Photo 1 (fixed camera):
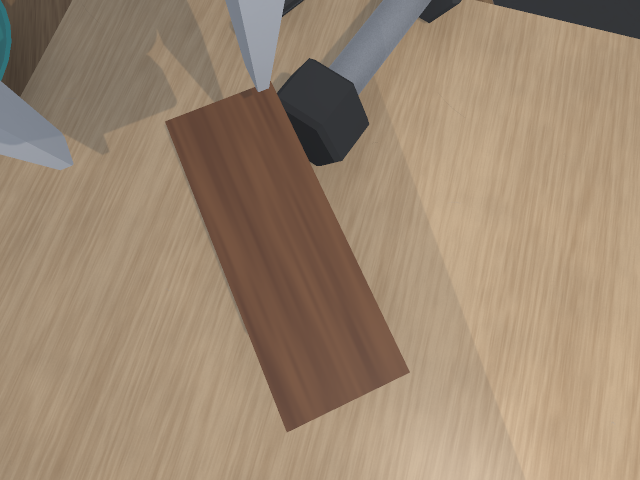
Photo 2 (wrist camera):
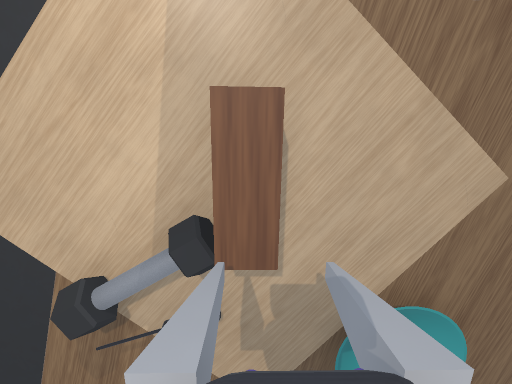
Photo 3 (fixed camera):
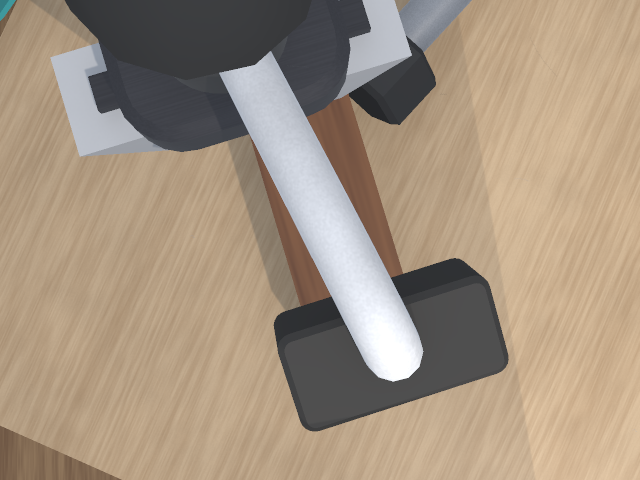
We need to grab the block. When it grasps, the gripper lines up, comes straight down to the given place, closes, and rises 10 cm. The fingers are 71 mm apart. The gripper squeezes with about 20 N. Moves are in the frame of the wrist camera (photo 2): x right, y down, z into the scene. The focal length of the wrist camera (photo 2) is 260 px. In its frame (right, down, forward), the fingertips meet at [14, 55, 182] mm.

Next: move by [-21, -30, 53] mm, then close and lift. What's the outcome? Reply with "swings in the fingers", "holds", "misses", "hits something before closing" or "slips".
holds

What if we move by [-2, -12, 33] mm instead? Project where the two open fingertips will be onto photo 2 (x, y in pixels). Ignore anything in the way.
[226, 244] and [312, 244]

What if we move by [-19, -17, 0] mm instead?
[197, 245] and [298, 245]

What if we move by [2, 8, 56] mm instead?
[234, 260] and [311, 259]

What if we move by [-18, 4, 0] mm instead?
[199, 275] and [300, 275]

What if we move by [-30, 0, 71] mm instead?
[202, 248] and [275, 248]

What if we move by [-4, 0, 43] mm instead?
[225, 255] and [307, 255]

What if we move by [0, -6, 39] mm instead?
[230, 249] and [313, 249]

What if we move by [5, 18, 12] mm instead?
[233, 289] and [328, 288]
